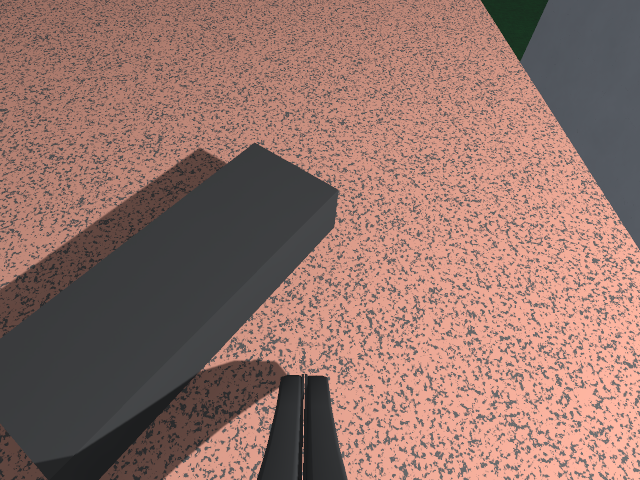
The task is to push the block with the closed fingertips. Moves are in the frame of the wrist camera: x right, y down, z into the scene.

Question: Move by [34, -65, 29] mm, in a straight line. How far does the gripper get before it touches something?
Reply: All the way
